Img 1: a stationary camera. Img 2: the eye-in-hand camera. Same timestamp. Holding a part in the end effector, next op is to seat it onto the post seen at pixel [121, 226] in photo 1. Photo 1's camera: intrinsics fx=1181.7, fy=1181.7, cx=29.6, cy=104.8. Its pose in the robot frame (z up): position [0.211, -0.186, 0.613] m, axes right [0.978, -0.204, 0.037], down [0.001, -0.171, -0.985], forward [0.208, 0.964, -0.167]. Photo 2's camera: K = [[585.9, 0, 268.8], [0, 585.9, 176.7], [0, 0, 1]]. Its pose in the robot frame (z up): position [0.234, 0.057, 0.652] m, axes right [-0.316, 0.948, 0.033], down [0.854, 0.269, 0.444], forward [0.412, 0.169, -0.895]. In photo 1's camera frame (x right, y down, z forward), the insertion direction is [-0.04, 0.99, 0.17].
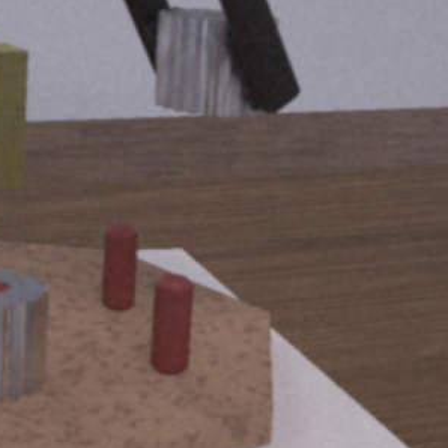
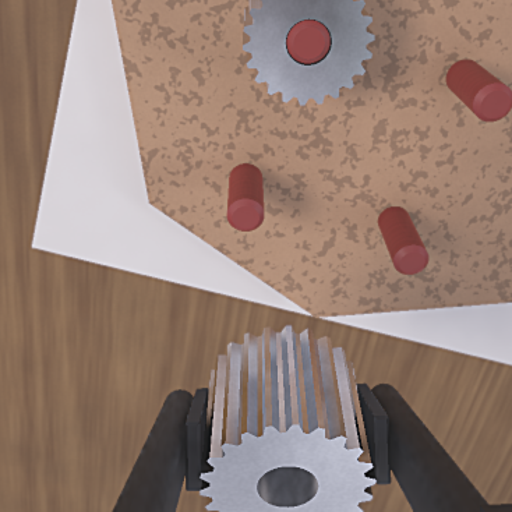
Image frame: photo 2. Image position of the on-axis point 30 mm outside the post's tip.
(446, 341)
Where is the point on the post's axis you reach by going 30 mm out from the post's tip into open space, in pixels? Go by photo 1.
(127, 122)
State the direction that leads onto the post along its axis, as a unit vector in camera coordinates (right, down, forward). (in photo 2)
[-0.03, -0.44, 0.90]
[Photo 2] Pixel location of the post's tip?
(412, 263)
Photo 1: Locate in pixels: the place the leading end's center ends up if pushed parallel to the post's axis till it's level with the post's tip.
(202, 262)
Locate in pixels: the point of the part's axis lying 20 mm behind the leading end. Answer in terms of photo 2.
(286, 471)
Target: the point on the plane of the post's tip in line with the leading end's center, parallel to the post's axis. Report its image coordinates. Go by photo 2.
(274, 265)
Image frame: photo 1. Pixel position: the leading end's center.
(212, 105)
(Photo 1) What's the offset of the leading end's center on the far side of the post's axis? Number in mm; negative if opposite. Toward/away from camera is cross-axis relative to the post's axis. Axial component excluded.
-29.4
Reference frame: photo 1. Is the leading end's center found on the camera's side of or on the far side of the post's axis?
Camera's side
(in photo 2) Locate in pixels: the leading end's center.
(282, 382)
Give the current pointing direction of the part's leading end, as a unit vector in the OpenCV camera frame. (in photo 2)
[-0.02, -0.44, 0.90]
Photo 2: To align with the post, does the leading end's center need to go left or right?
Right
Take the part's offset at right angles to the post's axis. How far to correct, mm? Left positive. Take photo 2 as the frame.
-35.5 mm
